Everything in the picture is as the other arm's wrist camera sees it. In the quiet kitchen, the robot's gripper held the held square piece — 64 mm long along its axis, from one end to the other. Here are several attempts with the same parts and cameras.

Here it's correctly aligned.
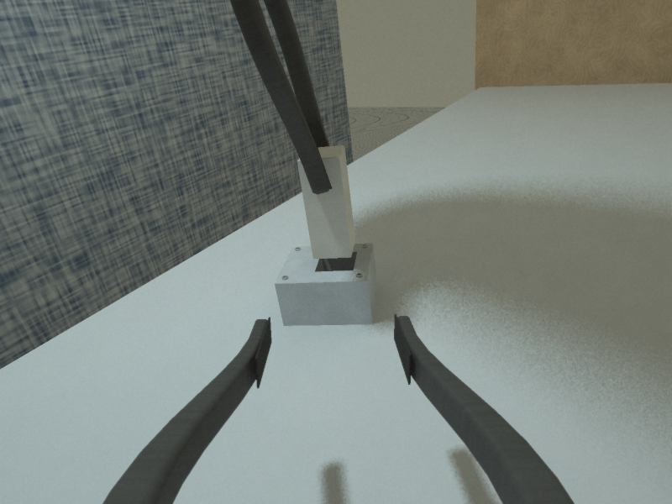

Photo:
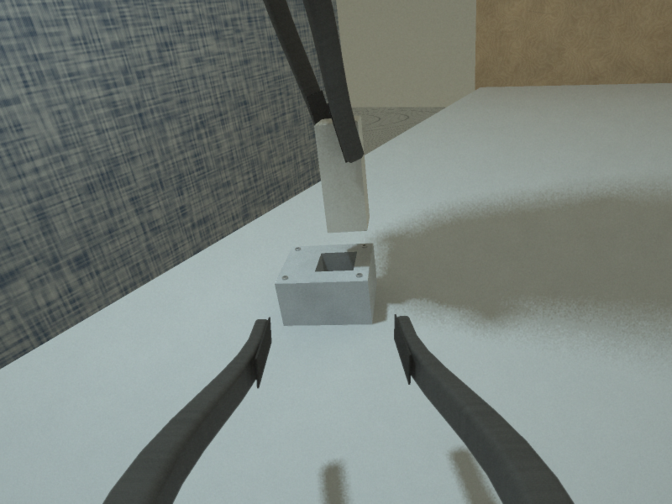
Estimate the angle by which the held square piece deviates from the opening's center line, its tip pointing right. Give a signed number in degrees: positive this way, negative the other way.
-1

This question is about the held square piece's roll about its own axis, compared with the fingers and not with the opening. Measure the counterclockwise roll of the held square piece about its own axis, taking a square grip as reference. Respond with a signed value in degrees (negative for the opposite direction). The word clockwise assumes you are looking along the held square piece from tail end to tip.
-29

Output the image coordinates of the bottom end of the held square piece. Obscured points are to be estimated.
[349, 225]

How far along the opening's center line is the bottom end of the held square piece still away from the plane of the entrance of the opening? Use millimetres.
25 mm

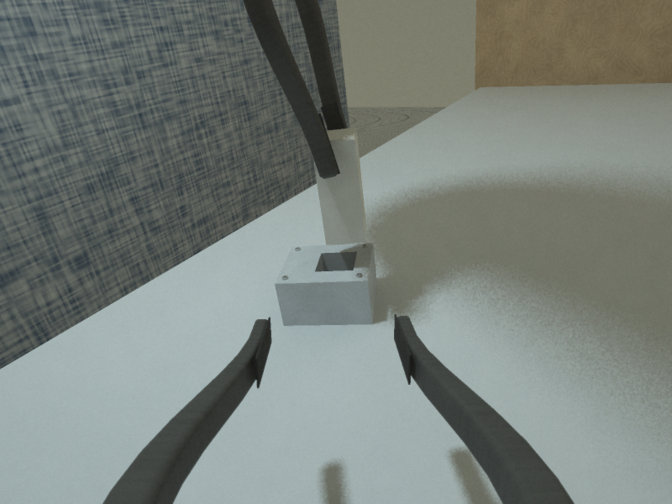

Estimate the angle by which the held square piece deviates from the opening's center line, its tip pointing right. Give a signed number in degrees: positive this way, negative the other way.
0

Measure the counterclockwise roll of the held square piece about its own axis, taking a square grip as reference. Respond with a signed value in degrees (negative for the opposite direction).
14

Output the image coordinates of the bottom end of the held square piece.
[346, 235]

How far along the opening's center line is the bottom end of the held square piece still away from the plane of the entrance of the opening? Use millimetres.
18 mm

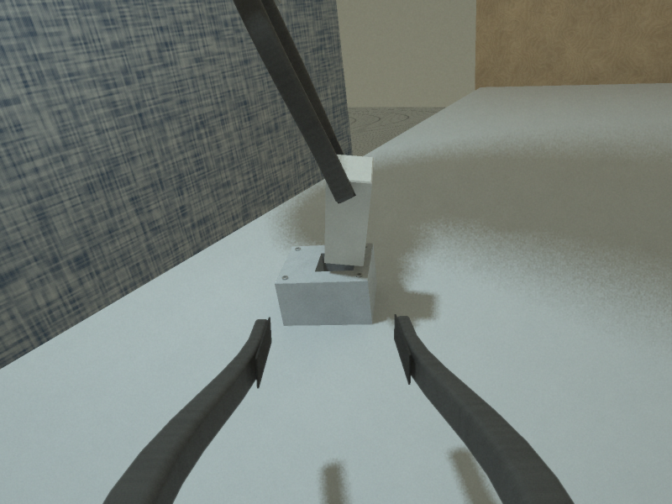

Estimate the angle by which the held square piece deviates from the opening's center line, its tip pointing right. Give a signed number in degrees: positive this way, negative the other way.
-7

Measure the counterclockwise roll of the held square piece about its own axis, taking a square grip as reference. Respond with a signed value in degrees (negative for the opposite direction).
3

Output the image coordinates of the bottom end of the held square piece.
[345, 251]

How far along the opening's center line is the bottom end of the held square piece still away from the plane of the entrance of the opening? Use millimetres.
9 mm

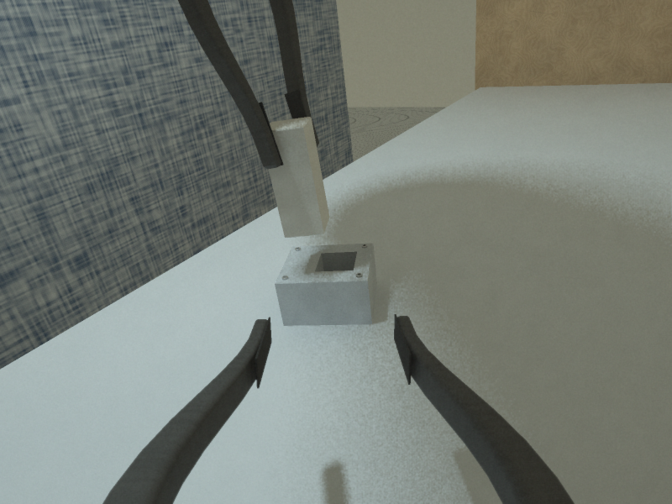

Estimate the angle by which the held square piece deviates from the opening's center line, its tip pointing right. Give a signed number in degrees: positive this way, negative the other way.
2

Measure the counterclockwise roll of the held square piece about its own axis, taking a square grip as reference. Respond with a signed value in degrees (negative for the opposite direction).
25

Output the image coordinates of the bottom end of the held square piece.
[308, 228]

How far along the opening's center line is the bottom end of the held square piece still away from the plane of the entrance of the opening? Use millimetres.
28 mm

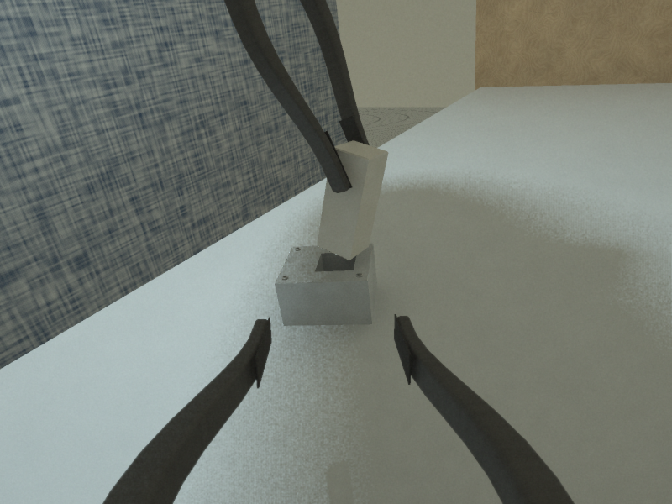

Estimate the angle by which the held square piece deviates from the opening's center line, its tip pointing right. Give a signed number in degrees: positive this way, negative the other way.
-15

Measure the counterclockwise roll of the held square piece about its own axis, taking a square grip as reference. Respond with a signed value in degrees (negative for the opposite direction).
-2

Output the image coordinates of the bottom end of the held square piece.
[343, 247]

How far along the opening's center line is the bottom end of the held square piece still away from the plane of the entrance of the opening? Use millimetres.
11 mm
